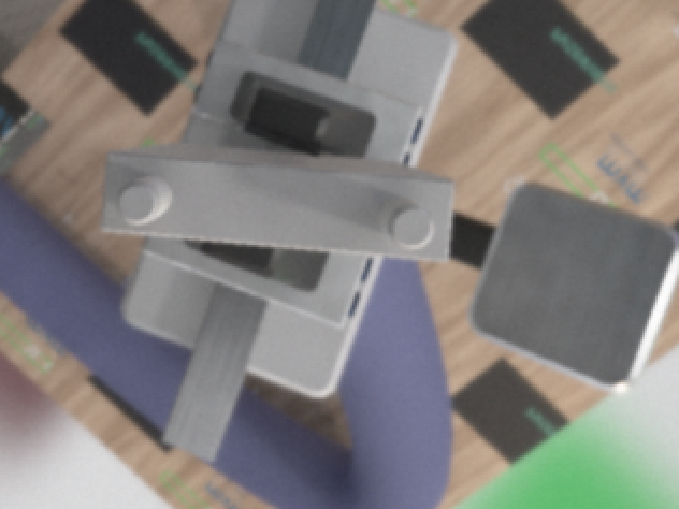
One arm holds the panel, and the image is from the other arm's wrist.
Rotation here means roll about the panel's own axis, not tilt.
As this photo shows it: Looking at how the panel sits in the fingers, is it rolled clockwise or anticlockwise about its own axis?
anticlockwise
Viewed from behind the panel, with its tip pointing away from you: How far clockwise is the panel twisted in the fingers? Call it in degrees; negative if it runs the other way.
15
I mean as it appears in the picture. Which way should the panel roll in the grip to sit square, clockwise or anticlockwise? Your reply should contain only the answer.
clockwise
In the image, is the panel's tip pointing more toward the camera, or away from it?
toward
